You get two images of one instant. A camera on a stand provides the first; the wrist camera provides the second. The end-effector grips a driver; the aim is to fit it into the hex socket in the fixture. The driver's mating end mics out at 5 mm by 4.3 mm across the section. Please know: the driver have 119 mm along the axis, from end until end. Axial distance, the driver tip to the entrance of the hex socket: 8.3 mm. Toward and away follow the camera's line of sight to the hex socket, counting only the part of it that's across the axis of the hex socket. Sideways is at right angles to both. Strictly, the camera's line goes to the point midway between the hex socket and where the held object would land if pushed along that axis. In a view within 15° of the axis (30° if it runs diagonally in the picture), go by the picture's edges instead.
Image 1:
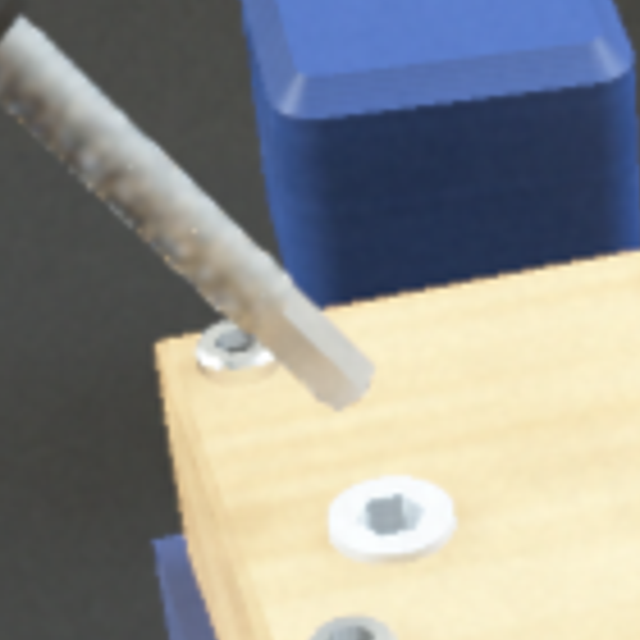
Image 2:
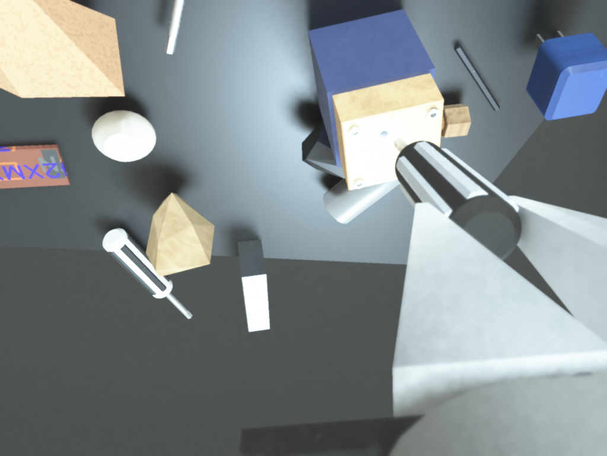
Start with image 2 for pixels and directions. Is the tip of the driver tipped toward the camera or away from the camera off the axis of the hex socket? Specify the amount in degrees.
32° away
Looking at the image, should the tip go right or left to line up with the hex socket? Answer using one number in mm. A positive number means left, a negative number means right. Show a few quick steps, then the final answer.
Tip at (398, 142), hex socket at (383, 134)
Gap along the axis ≈ 8.3 mm
Pushed straight in, it lands at (393, 130)
Its miss has a component of 10.4 px right
Scale that way ≈ 2.16 px/mm
Offset = 10.4 / 2.16 = 4.8 mm
=> 4.8
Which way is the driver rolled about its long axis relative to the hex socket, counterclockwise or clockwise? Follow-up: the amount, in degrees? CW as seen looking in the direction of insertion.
7° clockwise
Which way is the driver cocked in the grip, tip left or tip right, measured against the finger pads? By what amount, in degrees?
0°
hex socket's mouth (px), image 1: (390, 515)
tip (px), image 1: (350, 386)
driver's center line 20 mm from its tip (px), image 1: (172, 215)
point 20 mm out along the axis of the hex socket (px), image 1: (364, 280)
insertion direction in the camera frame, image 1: [-0.02, 0.74, 0.67]
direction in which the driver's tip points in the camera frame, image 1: [0.47, 0.49, 0.74]
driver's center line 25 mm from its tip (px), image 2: (409, 154)
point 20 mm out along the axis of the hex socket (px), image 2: (395, 164)
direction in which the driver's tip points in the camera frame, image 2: [-0.03, -0.35, 0.94]
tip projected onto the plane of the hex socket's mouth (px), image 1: (361, 480)
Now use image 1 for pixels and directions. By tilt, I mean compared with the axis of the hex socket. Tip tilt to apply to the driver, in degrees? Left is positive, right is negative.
+31°
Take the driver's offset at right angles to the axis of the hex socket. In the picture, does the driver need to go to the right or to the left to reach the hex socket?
It needs to go to the right.
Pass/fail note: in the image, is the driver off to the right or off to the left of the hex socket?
Off to the left
